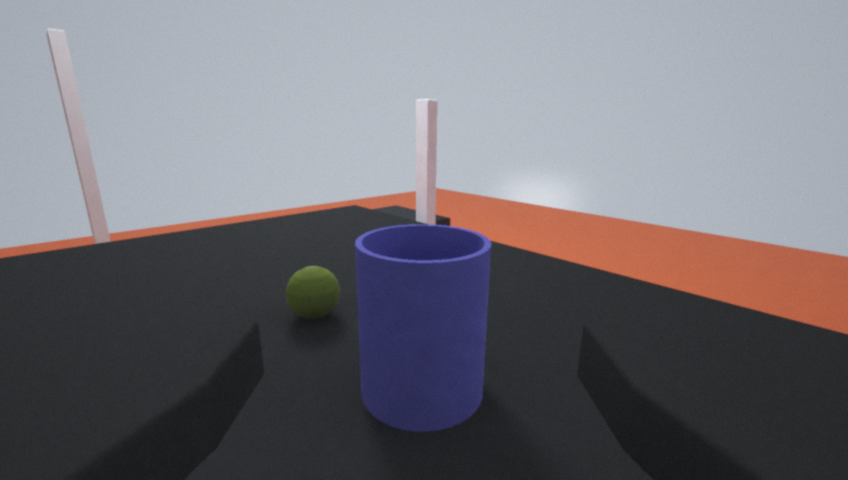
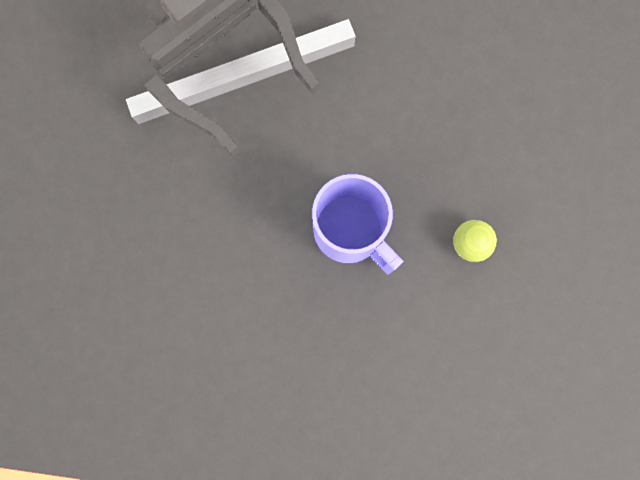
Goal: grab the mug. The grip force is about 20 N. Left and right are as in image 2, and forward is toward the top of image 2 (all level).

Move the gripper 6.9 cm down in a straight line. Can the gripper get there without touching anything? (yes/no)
no
